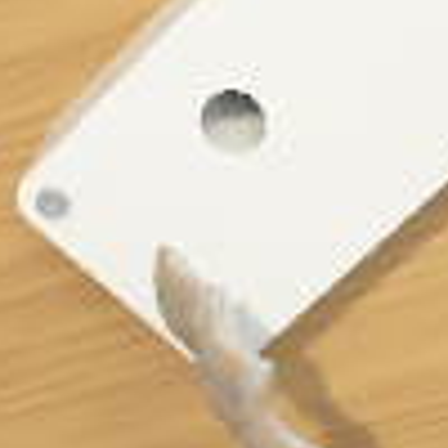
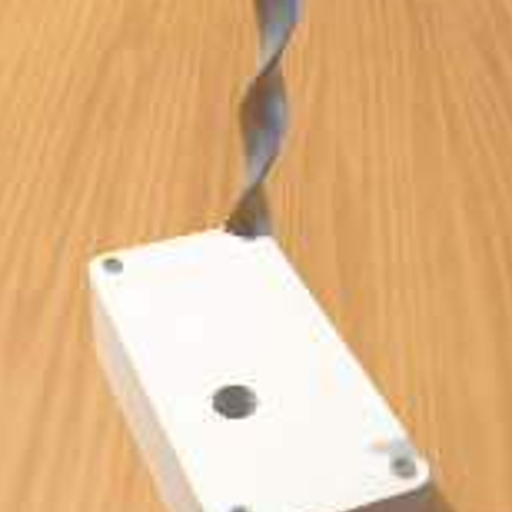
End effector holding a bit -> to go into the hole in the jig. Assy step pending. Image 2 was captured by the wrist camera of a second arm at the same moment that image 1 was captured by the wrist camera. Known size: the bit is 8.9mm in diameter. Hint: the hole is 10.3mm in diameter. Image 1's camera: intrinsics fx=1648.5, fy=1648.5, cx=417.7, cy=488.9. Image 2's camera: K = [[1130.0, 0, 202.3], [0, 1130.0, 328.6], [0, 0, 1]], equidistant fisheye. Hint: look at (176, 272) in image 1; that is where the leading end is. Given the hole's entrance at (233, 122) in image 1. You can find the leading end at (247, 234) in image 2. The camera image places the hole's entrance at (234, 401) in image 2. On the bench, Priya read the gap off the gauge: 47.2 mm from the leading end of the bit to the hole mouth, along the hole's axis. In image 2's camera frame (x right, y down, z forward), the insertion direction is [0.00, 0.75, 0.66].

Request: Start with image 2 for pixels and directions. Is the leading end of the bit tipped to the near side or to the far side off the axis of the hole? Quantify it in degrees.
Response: 19° to the near side
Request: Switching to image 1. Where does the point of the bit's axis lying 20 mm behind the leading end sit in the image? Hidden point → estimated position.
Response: (214, 336)
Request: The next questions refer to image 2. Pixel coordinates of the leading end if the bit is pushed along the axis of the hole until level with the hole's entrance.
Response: (242, 415)
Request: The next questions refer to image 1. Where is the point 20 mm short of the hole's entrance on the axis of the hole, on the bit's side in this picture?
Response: (220, 172)
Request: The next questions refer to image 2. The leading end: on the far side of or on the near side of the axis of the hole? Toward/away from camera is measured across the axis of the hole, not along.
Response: Near side
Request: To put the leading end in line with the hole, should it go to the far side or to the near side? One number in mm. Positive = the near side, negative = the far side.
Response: -4.0
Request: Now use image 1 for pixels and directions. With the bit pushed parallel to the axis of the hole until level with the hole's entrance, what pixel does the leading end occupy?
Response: (214, 140)
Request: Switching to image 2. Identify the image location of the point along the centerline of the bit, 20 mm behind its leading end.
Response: (261, 127)
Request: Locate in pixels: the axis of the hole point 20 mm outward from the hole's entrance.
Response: (236, 331)
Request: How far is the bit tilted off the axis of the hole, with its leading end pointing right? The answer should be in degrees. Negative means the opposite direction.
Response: -6
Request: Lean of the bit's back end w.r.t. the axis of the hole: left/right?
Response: Right
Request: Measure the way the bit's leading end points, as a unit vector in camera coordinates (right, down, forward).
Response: [-0.11, 0.92, 0.38]
